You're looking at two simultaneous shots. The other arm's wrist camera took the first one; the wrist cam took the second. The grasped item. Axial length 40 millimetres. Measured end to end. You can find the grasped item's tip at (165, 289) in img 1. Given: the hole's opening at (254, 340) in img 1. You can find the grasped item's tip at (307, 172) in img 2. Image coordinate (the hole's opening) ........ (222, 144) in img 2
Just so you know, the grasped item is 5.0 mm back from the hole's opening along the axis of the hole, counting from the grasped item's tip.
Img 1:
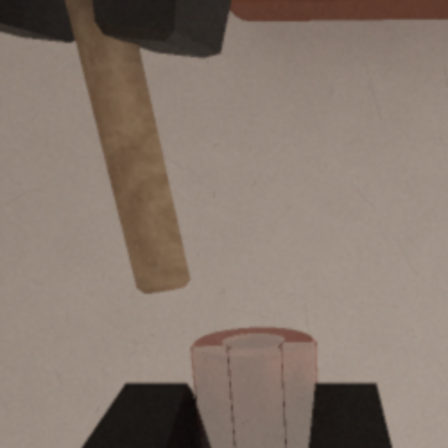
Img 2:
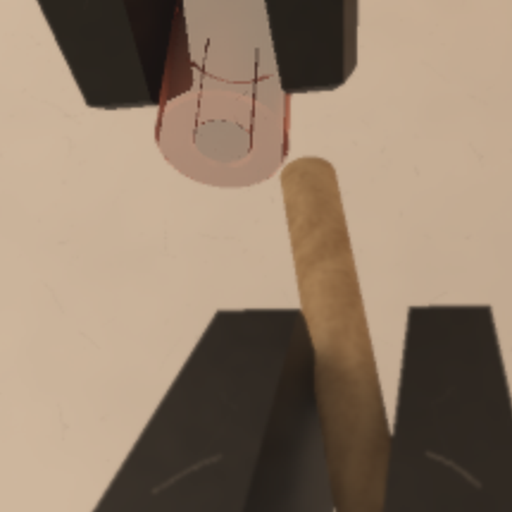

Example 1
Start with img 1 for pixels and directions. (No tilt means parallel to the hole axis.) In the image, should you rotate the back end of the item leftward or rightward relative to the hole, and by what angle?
Rightward, 7°

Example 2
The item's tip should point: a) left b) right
a

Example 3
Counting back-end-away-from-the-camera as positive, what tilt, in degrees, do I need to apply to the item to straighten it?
-4 degrees

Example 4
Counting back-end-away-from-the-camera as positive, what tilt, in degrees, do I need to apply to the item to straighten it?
-4 degrees

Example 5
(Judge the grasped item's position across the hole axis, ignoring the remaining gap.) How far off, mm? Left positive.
8 mm

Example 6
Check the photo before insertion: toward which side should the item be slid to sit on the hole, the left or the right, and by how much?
The right, 8 mm
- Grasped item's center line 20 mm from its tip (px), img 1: (110, 57)
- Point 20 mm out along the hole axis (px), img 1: (240, 118)
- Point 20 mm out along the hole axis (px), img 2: (205, 312)
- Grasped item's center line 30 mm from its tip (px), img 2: (361, 462)
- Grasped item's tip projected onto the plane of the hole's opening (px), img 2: (308, 134)
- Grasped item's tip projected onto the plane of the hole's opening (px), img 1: (170, 341)
